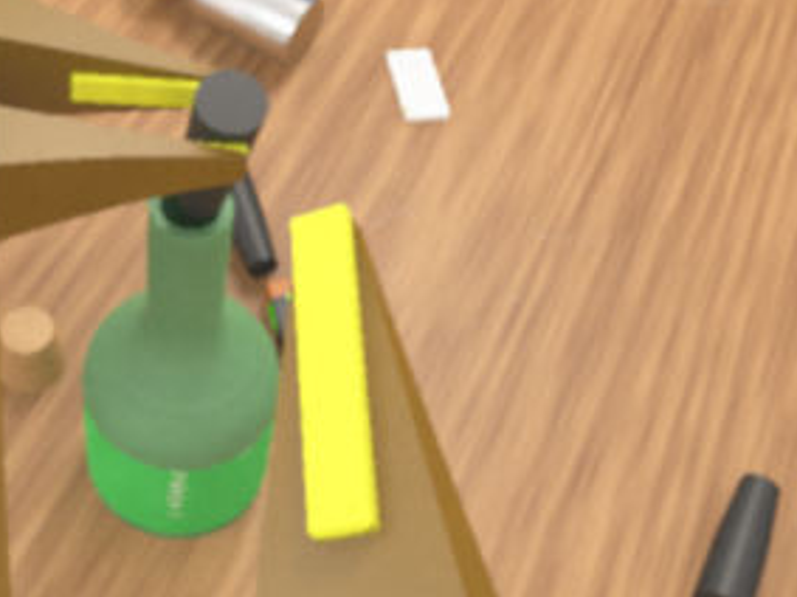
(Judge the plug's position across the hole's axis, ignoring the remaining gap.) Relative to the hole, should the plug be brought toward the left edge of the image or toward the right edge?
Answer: It should be brought toward the left edge.

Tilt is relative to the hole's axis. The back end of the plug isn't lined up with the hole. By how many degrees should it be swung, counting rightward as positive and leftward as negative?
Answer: -7°

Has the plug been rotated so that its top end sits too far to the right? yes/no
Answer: yes

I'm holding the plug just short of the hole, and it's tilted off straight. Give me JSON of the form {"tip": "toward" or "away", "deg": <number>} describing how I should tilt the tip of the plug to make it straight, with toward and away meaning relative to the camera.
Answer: {"tip": "toward", "deg": 11}

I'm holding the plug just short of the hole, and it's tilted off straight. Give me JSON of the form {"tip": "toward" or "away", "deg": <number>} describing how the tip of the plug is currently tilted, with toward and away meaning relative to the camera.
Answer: {"tip": "away", "deg": 11}
